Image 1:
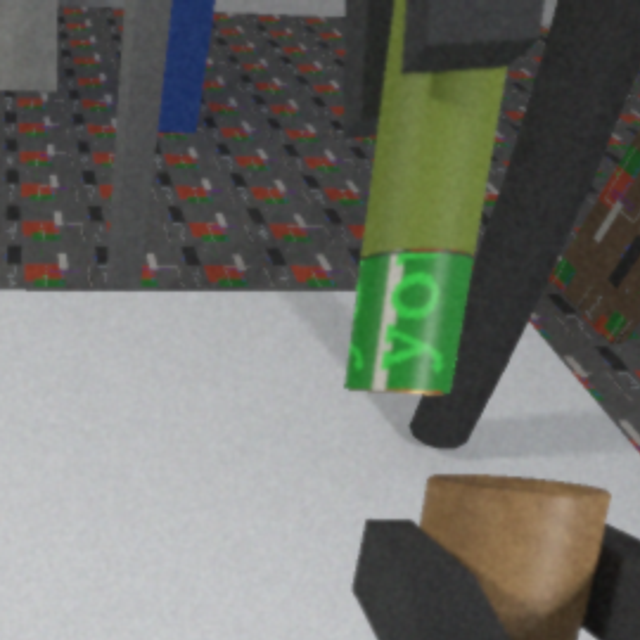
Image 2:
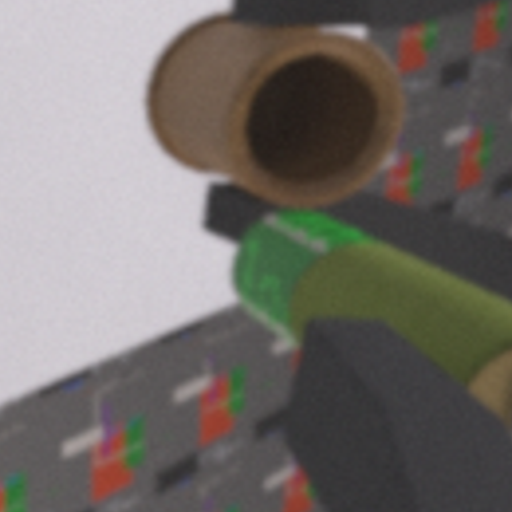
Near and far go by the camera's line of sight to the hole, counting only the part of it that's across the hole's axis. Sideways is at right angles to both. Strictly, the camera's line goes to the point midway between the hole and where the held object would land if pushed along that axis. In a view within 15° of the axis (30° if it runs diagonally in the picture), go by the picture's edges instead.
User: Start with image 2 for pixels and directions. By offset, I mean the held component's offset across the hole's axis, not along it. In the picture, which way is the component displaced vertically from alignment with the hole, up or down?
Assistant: Down
